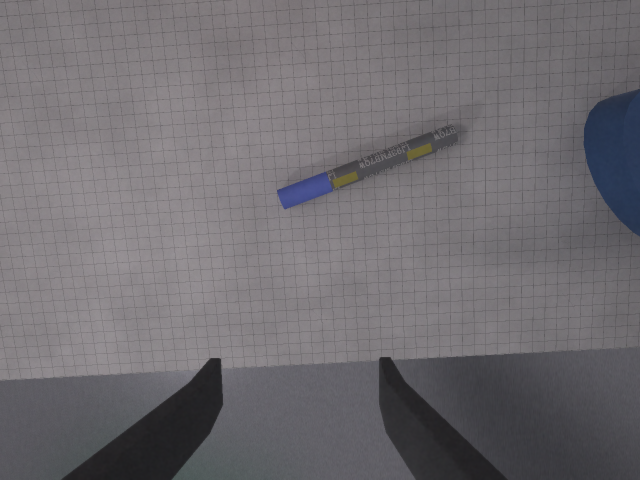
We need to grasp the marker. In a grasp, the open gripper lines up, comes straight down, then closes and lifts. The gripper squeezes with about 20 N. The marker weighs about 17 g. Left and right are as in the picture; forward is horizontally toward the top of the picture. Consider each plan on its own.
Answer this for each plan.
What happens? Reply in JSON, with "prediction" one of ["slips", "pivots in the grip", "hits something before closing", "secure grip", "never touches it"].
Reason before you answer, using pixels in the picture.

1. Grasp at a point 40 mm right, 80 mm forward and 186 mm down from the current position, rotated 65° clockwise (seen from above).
Open fingertips: [350, 132] and [381, 200]
Their height above the table: 6 mm
Way in: clear.
The fingers overlap it by 10 mm from their tips.
Width at the pads: 17 mm
Once gripped, the pads press on it head-on.
Weight: about 17 g
Center of mass: [365, 167], 1 mm horizontally from the middle of where it's gripped
The pads can hold that.
Answer: {"prediction": "secure grip"}

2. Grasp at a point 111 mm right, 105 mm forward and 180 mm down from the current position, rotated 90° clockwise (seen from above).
Open fingertips: [464, 93] and [461, 172]
Their height above the table: 13 mm
Way in: clear.
The fingers overlap it by 4 mm from their tips.
They meet a corner or a slope.
That's too steep for friction to hold.
Answer: {"prediction": "slips"}

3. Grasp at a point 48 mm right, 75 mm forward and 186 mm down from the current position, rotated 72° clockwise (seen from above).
Open fingertips: [364, 137] and [386, 208]
Their height above the table: 7 mm
Way in: clear.
The fingers overlap it by 9 mm from their tips.
Width at the pads: 16 mm
Once gripped, the pads press on it head-on.
Weight: about 17 g
Center of mass: [365, 167], 6 mm horizontally from the middle of where it's gripped
The pads can hold that.
Answer: {"prediction": "secure grip"}
